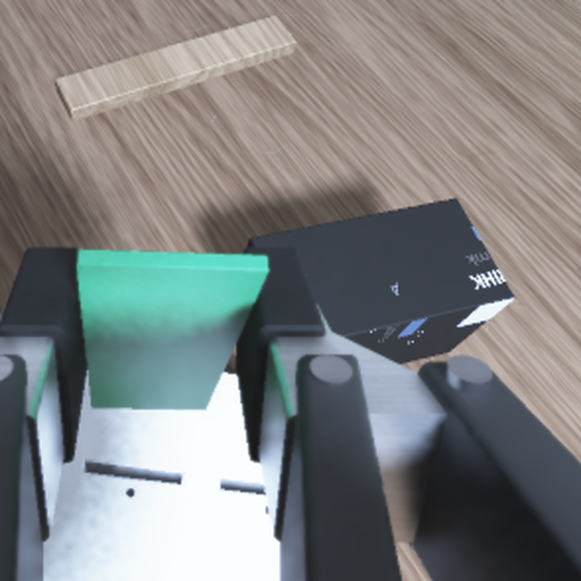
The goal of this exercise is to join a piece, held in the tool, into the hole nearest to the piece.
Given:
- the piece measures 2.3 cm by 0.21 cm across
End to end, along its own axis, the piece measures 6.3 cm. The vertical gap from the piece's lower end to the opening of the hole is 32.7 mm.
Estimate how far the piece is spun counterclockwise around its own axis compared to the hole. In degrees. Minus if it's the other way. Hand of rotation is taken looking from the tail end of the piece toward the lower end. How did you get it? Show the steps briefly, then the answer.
Across its lower end, its midline runs from (91, 403) to (205, 405)
Matched to the hole, that would run from (92, 397) to (205, 411)
So it's rolled about 6° counterclockwise
Answer: +6
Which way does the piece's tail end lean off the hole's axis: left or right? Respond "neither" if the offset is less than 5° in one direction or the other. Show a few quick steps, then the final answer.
Lower end at (149, 404)
50 mm back along its center line: (165, 304)
If it were straight, that would be at (166, 300)
The difference has a component of 0.3 px left
At about 7.25 px/mm, that's 0.3 / 7.25 = 0.0 mm
Its tail end leans asin(0.0 / 50) = 0° that way
Answer: neither
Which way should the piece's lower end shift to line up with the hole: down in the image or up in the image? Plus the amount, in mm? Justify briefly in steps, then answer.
Lower end at (149, 404), hole at (133, 472)
Gap along the axis ≈ 32.7 mm
Pushed straight in, it lands at (142, 443)
Its miss has a component of 29.4 px up in the image
Scale that way ≈ 4.39 px/mm
Offset = 29.4 / 4.39 = 6.7 mm
Answer: Down, 6.7 mm
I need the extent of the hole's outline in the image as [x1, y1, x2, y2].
[83, 460, 182, 484]
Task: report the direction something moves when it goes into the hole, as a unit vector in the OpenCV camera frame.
[-0.06, 0.55, 0.83]
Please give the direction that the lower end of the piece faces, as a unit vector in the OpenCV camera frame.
[-0.06, 0.54, 0.84]
